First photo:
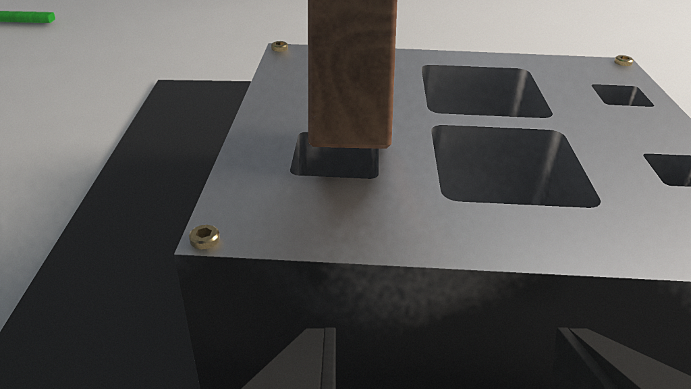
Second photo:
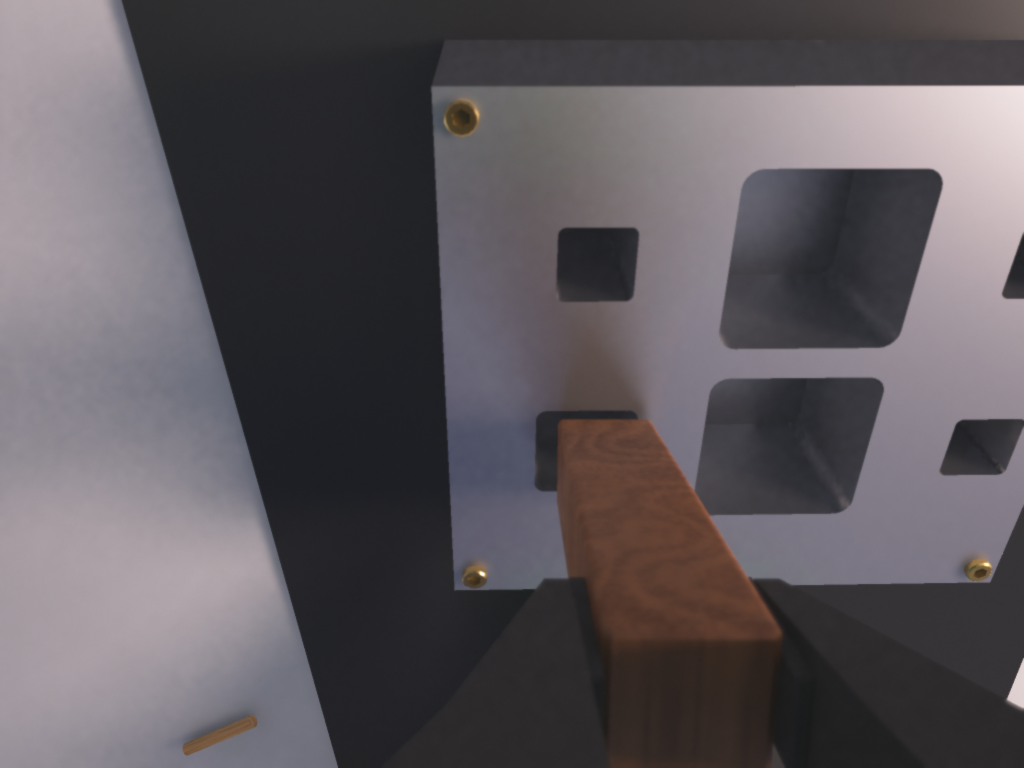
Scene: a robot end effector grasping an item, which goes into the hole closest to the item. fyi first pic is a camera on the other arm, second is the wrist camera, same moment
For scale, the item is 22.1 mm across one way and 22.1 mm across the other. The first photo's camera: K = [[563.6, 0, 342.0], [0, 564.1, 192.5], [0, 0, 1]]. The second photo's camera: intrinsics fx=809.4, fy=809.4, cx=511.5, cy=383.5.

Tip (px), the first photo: (350, 140)
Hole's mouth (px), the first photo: (336, 153)
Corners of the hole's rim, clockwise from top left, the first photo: (299, 131), (378, 135), (378, 179), (288, 175)
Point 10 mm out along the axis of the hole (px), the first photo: (336, 122)
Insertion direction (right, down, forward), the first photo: [-0.02, 0.82, 0.57]
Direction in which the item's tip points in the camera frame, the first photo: [-0.01, 0.96, 0.28]
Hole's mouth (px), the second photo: (584, 452)
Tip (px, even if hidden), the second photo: (603, 462)
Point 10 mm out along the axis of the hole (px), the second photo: (589, 477)
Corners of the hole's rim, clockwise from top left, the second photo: (536, 411), (638, 410), (630, 490), (534, 491)
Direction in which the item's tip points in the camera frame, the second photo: [0.00, -0.22, 0.97]
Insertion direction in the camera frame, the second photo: [-0.02, -0.52, 0.85]
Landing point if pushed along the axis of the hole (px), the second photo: (601, 451)
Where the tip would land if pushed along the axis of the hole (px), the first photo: (350, 154)

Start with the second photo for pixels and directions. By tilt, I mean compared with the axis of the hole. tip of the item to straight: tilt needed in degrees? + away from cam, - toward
-18°

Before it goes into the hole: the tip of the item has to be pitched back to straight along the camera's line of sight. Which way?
Toward the lens

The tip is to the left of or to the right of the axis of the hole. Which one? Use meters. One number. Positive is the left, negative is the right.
-0.0039

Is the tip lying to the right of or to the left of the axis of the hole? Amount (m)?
0.0039 m right

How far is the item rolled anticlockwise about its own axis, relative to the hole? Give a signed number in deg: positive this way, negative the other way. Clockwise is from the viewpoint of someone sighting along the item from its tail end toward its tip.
0
